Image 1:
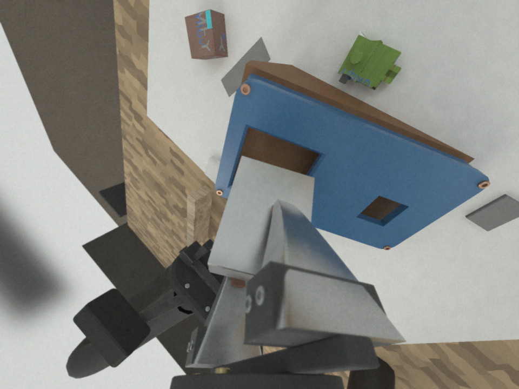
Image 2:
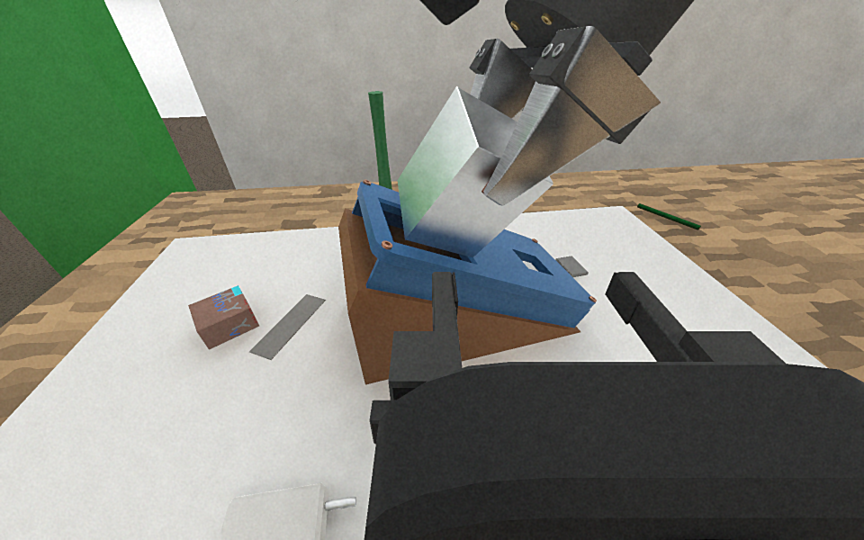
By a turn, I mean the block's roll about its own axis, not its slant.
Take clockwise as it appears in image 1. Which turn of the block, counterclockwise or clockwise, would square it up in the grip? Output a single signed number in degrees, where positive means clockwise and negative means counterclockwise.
+11
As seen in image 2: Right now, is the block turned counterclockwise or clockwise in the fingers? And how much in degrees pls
Counterclockwise, 11°
